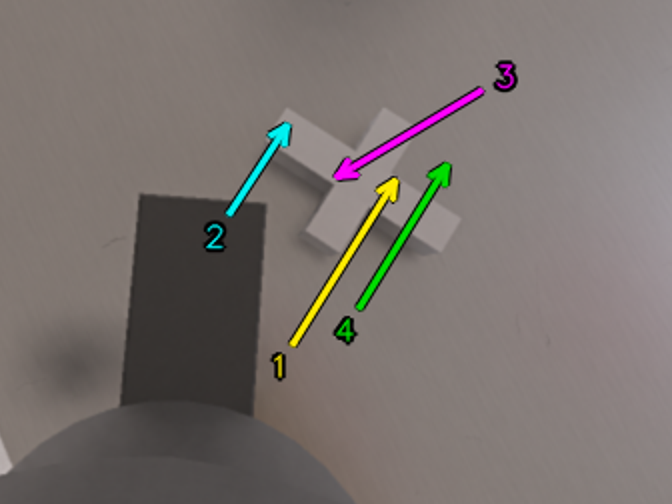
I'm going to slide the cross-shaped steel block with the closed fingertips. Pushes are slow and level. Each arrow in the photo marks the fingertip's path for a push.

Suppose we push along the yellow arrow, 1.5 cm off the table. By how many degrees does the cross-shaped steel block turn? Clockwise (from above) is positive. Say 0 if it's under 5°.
-34
